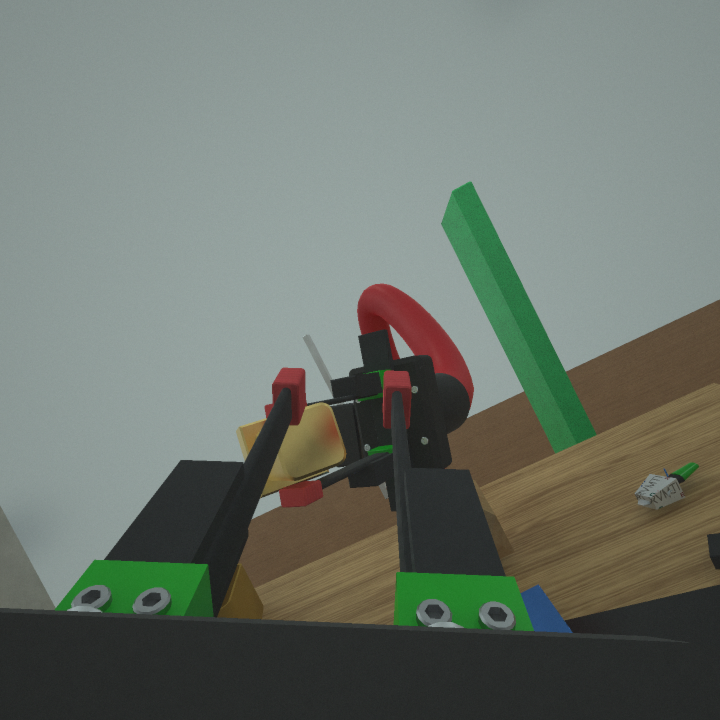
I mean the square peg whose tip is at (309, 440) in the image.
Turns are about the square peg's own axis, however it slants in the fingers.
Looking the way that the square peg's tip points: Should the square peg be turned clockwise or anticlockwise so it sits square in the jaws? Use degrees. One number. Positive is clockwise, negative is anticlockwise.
-6.4
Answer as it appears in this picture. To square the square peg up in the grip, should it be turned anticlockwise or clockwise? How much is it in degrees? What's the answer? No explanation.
clockwise, 6.4 deg
